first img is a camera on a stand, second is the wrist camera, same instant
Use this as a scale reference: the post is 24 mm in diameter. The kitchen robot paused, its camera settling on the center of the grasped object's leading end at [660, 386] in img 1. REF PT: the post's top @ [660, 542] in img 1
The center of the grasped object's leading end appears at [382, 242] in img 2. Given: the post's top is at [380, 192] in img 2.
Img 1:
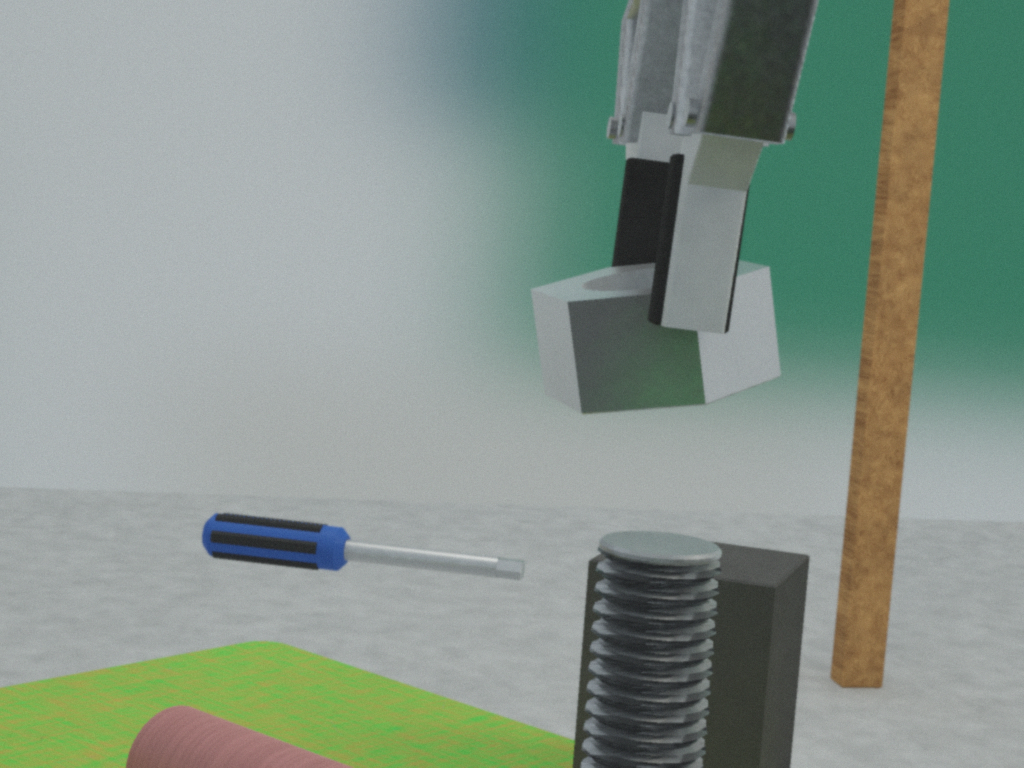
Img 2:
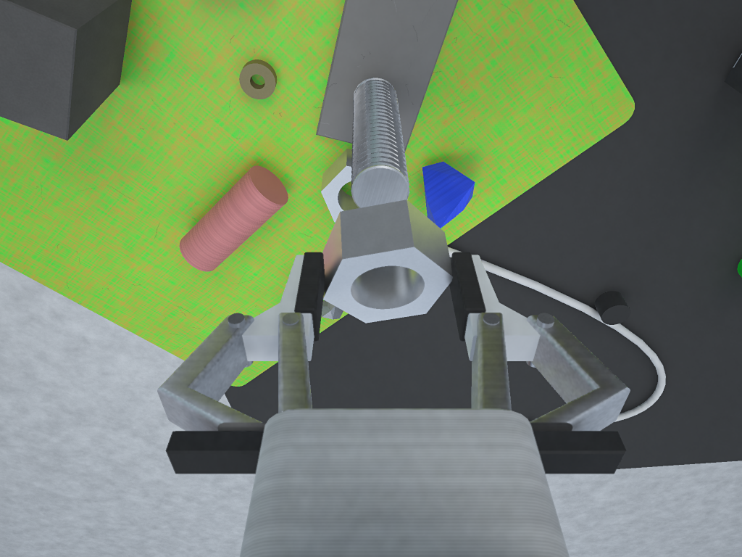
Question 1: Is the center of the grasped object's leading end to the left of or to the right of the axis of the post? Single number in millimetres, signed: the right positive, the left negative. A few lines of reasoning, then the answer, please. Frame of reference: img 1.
Leading end at [660, 386], post at [660, 542]
Gap along the axis ≈ 29.3 mm
Pushed straight on, it lands at [648, 542]
Its miss has a component of 12.4 px to the left
Scale that way ≈ 5.37 px/mm
Offset = 12.4 / 5.37 = 2.3 mm
Final answer: -2.3
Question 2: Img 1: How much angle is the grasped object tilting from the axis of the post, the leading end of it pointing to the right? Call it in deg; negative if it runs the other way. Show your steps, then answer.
Leading end at [660, 386]
20 mm back along its center line: [648, 280]
If it were straight, that would be at [669, 278]
The difference has a component of 21.1 px to the left
At about 5.46 px/mm, that's 21.1 / 5.46 = 3.9 mm
Its rear end leans asin(3.9 / 20) = 11° that way, so its leading end points to the right
Final answer: 11
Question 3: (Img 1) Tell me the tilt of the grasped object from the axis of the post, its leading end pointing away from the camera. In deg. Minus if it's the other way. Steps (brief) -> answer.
If it were straight, the grasped object would be seen about 84° from end-on
It's seen about 78° from end-on
Its rear end leans 84 - 78 = 6° nearer to the camera, so its leading end points further from the camera
Final answer: 6
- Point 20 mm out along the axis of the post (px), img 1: [669, 437]
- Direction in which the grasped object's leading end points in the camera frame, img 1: [0.13, 0.97, 0.19]
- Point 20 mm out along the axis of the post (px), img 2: [382, 221]
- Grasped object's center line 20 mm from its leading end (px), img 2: [387, 287]
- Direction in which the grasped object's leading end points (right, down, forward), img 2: [-0.07, -0.80, 0.59]
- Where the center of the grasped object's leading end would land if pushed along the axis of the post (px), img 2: [380, 197]
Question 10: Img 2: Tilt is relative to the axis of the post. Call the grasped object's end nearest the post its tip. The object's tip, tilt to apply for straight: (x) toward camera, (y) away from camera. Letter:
y
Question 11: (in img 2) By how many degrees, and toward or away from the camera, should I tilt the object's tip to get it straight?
12 degrees, away from the camera.
